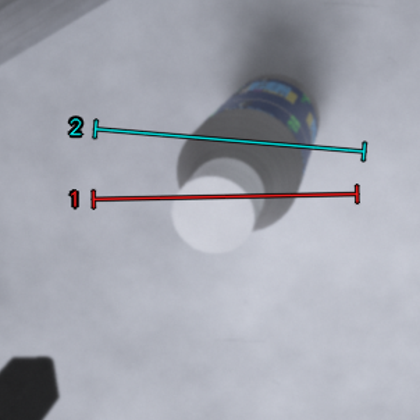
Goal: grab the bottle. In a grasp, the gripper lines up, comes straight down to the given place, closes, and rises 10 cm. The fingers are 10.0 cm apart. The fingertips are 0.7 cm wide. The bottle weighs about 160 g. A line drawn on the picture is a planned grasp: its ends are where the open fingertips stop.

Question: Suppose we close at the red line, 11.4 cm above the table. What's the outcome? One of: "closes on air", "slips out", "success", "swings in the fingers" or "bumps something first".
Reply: success
